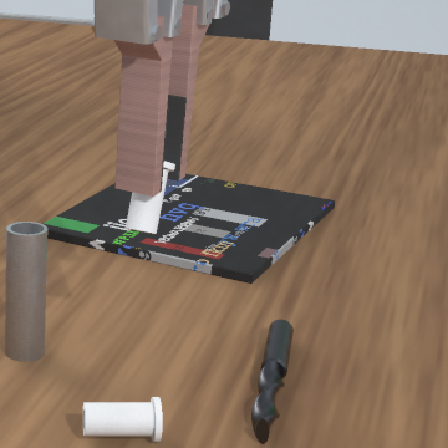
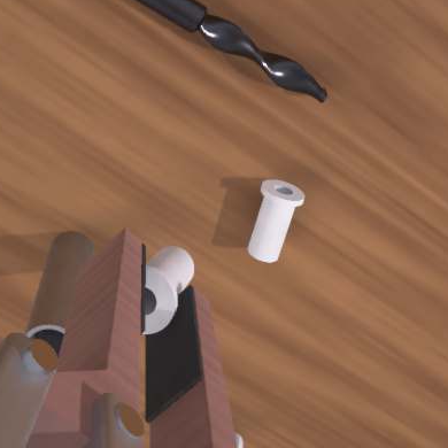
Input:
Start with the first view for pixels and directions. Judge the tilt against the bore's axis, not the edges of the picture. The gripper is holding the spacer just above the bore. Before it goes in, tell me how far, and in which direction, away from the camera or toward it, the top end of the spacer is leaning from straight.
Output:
21 degrees, away from the camera
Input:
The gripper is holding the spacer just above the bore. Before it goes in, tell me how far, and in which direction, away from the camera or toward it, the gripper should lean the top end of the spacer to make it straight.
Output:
21 degrees, toward the camera
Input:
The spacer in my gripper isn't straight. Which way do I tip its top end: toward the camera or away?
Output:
Toward the camera.
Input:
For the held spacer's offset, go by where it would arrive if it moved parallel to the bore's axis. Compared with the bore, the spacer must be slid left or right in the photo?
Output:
Left
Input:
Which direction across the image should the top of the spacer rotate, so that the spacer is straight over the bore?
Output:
Left
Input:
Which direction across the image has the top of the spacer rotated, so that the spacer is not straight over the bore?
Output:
Right
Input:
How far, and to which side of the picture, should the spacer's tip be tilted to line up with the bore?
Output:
9° to the right
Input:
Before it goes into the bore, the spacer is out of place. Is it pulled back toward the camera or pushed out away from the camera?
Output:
Pulled back
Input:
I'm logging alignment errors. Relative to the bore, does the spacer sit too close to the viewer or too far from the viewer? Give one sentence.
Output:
It sits too close to the viewer.
